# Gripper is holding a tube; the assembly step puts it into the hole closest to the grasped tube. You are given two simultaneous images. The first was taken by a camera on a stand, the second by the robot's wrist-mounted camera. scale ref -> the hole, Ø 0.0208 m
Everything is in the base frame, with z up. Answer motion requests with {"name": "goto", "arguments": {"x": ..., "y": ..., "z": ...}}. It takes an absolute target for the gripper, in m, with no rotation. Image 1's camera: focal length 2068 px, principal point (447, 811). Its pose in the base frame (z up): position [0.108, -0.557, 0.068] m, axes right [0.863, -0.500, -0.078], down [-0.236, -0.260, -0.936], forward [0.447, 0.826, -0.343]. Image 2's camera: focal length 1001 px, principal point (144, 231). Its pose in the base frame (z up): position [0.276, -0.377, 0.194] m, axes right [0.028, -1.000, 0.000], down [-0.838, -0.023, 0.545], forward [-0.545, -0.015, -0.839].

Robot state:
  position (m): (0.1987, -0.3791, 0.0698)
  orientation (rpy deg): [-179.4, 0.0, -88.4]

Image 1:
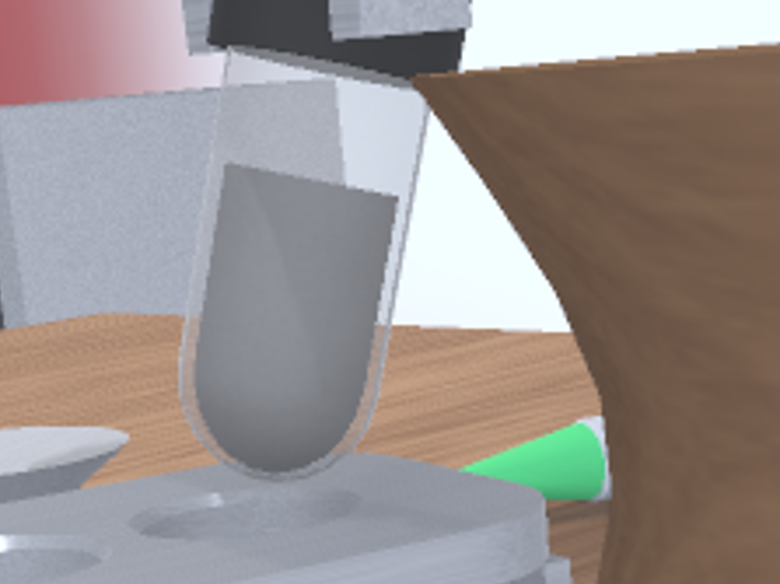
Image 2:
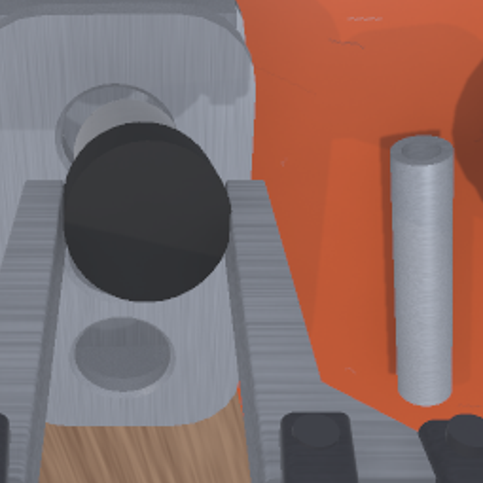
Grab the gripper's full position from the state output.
(0.1987, -0.3791, 0.0698)

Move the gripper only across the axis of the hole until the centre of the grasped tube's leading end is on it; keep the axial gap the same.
{"name": "goto", "arguments": {"x": 0.1973, "y": -0.3774, "z": 0.0698}}

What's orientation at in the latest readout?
[-179.4, 0.0, -88.4]
